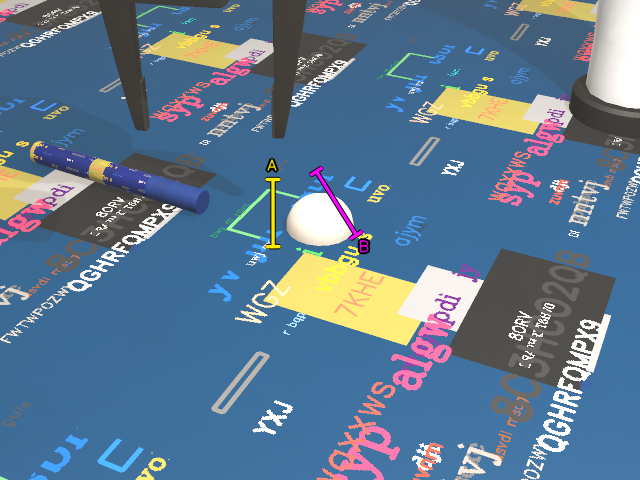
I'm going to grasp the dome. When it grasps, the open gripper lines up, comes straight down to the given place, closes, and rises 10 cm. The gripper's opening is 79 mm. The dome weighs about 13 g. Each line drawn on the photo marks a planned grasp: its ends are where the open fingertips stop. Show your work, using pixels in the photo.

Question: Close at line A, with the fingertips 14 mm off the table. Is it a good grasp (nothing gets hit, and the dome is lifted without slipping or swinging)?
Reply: Open fingertips: (272, 179) and (273, 246)
Way in: clear.
Between the pads: nothing. They close 10 mm to the side of it.
Answer: No
